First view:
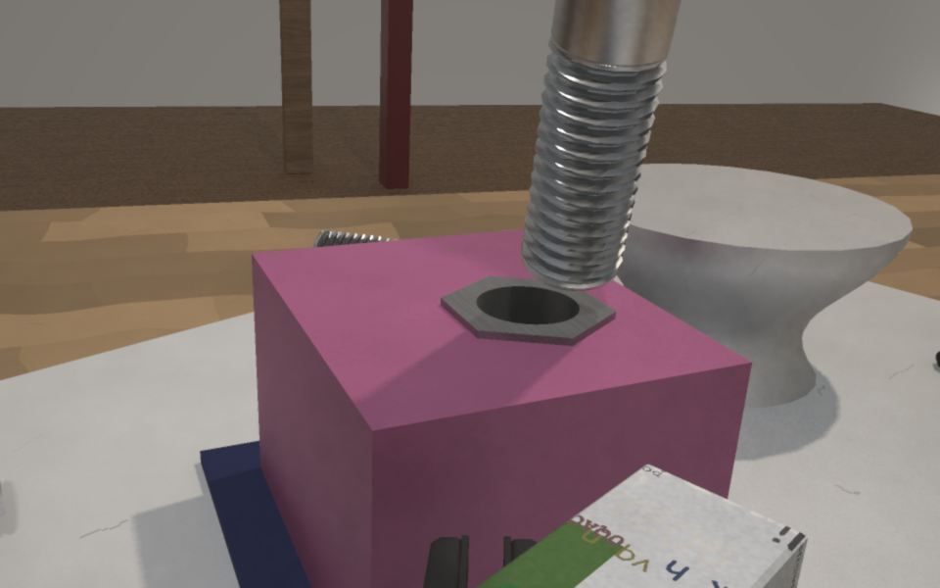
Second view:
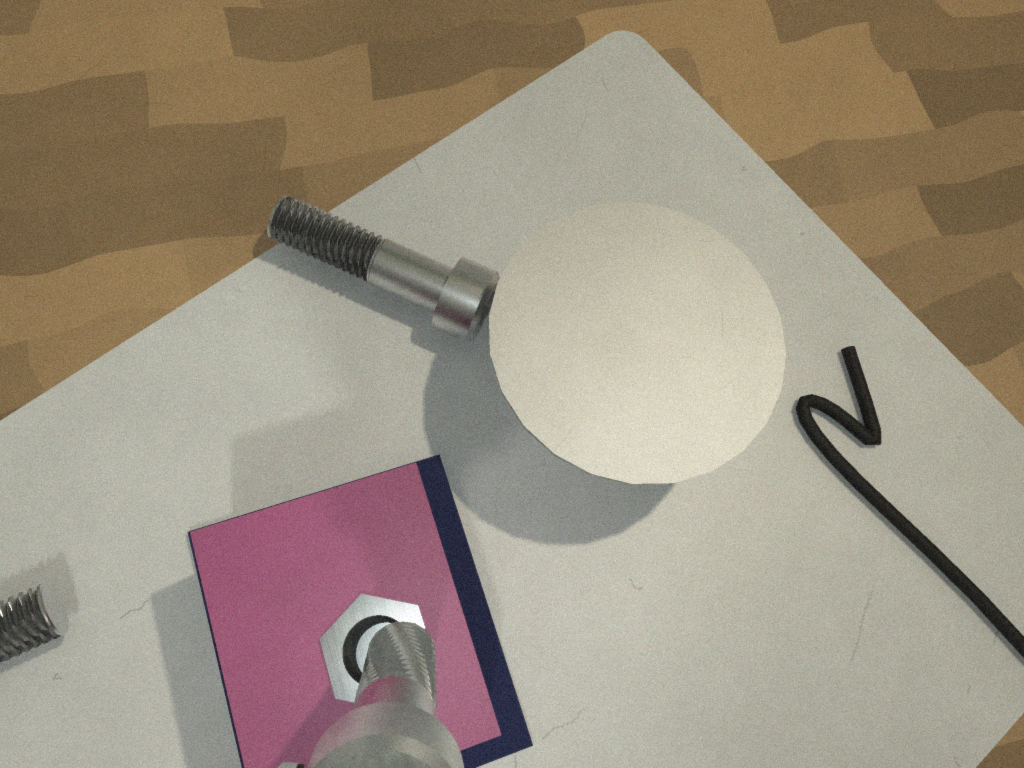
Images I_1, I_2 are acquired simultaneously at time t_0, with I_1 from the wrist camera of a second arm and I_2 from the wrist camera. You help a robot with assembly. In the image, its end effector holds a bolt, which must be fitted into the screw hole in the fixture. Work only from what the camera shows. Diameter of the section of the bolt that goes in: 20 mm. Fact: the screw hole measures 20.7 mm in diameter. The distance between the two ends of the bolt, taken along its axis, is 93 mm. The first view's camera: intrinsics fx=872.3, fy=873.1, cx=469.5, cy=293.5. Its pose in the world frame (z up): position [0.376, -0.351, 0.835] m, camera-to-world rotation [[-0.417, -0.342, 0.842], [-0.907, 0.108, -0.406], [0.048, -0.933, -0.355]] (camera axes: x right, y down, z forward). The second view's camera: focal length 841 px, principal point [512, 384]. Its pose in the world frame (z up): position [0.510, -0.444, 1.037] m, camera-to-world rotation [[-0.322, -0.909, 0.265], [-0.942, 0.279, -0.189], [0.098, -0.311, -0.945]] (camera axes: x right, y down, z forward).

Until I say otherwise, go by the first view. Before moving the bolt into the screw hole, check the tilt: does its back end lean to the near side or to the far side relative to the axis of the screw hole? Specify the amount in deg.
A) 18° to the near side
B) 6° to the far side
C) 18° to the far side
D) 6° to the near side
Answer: A

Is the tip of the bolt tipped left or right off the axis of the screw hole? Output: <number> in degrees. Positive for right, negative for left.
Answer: -4

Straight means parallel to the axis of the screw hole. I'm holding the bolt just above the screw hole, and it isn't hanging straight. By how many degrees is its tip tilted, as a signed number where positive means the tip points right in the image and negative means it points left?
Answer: -4°
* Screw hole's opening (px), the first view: [527, 304]
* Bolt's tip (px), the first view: [569, 261]
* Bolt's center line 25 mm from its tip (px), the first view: [590, 149]
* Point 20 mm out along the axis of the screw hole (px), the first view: [535, 207]
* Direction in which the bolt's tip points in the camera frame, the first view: [-0.07, 0.77, 0.63]
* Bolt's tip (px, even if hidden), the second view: [401, 653]
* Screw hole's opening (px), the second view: [377, 651]
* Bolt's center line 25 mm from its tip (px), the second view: [397, 685]
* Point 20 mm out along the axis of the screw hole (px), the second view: [373, 650]
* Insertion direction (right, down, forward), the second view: [-0.10, 0.31, 0.95]
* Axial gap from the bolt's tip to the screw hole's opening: 9.4 mm
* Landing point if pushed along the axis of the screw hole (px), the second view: [402, 654]
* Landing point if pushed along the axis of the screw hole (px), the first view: [565, 306]

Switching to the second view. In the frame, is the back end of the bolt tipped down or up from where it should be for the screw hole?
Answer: down

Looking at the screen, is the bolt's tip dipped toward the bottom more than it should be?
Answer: No
